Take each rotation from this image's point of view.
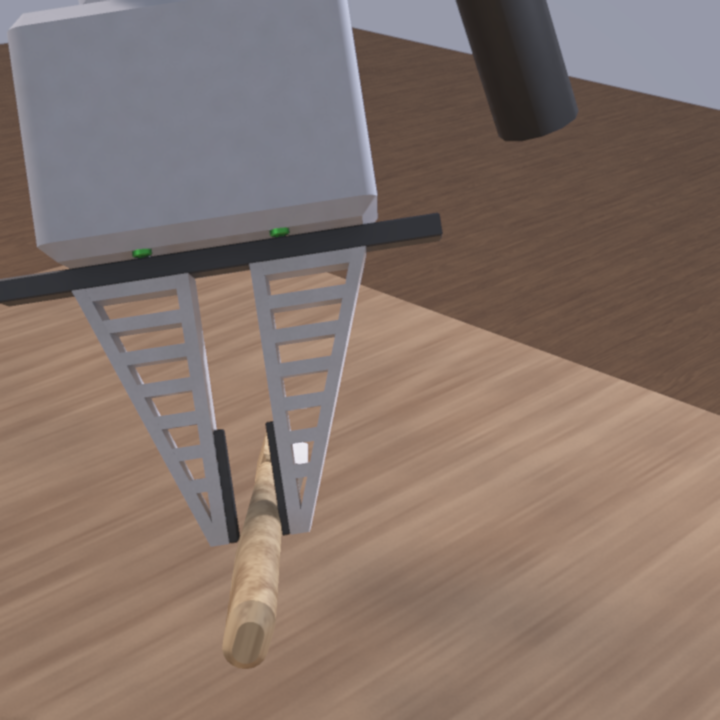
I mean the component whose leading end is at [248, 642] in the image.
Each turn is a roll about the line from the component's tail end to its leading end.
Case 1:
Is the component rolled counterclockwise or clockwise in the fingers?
clockwise
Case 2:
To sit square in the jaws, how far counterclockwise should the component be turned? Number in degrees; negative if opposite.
24
